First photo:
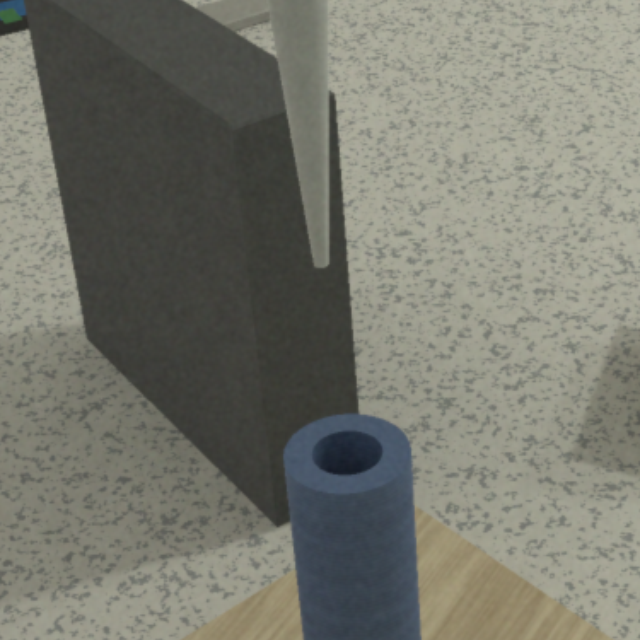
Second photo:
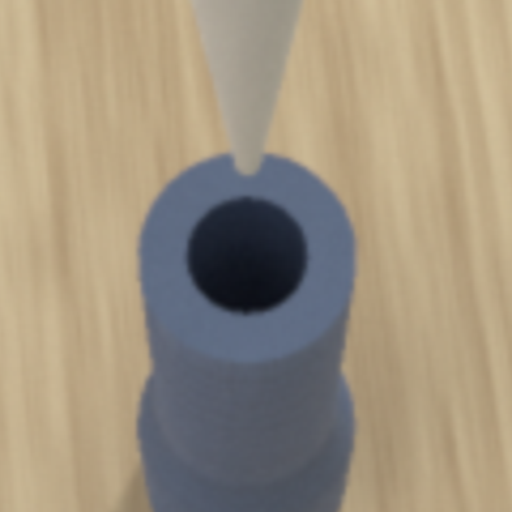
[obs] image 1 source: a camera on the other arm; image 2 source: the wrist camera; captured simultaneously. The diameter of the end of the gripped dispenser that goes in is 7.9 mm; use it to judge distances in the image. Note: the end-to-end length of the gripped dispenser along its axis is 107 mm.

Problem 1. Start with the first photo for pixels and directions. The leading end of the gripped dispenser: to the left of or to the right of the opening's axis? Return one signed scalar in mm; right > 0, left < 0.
-1.2

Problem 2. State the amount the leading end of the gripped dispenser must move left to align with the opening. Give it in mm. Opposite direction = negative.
-1.2

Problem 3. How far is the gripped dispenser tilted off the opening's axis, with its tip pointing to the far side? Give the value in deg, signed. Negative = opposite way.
0

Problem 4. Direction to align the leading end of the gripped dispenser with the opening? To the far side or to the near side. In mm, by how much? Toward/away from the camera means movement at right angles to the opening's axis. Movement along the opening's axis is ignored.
1.5 mm to the far side

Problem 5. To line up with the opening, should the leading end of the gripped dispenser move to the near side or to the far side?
far side

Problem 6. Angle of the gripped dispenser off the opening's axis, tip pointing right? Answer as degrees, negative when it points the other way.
0

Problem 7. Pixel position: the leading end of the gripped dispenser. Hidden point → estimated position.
(321,264)

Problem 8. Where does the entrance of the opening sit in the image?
(347,452)

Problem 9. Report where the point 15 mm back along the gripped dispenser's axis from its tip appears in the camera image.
(310,143)

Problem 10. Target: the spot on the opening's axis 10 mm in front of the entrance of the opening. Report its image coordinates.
(341,386)

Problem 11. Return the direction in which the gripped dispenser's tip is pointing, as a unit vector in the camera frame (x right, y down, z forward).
[0.07, 0.81, 0.58]

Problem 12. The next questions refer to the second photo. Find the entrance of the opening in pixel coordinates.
(247,255)

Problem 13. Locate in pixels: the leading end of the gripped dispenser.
(248,162)

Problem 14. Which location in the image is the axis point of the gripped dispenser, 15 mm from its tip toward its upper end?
(247,81)

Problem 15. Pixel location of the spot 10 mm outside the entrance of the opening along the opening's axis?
(247,215)

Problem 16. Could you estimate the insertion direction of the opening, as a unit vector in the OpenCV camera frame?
[0.00, 0.28, 0.96]

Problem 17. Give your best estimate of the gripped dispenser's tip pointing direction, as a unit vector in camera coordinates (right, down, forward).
[0.00, 0.28, 0.96]

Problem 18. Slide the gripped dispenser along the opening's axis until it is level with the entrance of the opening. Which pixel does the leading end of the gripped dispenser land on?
(247,281)

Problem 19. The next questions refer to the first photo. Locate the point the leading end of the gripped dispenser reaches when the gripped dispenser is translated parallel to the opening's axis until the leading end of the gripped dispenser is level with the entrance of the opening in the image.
(337,461)
